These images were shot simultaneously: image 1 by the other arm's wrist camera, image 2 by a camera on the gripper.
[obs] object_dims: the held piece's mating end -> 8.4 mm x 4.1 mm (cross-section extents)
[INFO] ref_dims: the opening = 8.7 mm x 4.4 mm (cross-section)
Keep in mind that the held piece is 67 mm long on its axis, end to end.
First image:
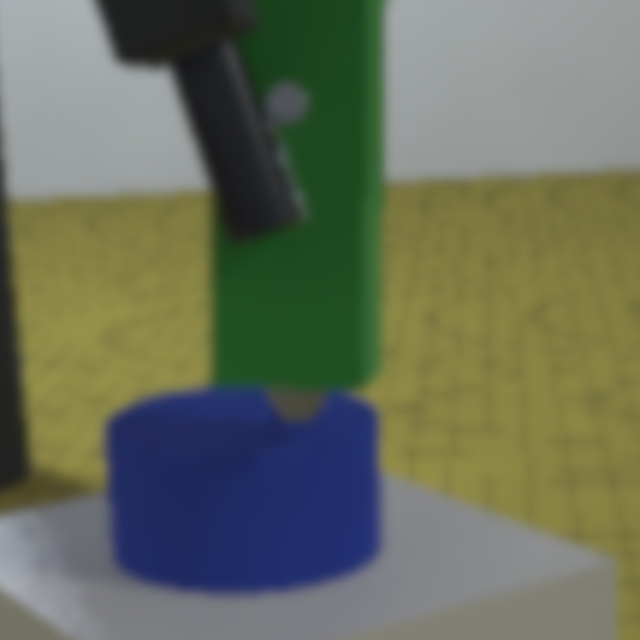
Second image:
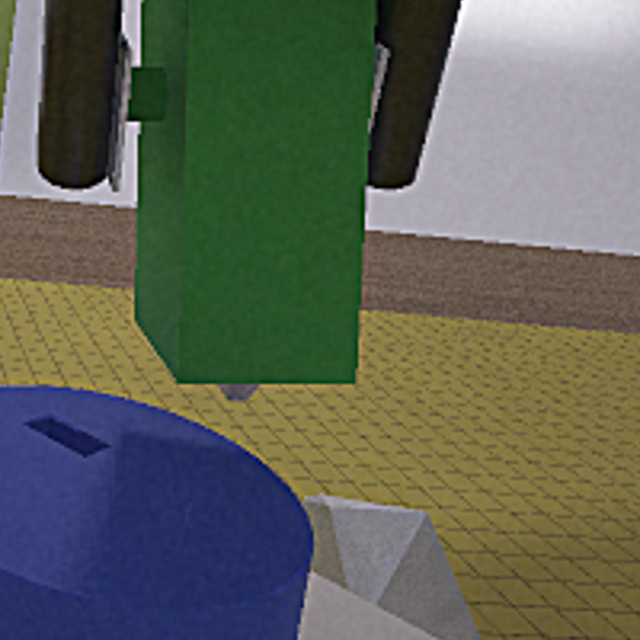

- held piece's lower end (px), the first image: (298, 418)
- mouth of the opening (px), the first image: (292, 414)
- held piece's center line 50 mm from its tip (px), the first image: (300, 72)
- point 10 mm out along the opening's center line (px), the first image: (289, 353)
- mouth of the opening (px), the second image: (66, 434)
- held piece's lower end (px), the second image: (232, 395)
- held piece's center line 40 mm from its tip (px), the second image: (244, 64)
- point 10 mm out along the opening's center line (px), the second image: (77, 352)
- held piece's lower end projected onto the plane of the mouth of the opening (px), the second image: (226, 433)
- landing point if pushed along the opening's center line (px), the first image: (299, 451)
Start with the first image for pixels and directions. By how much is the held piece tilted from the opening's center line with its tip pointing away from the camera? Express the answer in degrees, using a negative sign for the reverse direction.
-6
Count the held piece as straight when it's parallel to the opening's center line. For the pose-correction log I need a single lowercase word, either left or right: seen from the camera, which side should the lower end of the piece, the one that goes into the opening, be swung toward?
right
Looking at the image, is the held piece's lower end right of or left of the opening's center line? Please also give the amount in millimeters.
right, 0.9 mm
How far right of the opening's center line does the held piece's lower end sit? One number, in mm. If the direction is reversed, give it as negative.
0.9
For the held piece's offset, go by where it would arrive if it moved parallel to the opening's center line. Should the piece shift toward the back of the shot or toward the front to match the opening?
Toward the back
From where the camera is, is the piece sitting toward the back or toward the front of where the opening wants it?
front
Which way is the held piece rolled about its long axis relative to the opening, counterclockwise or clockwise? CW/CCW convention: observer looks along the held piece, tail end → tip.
clockwise
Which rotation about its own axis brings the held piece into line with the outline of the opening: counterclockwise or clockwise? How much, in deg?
counterclockwise, 44°
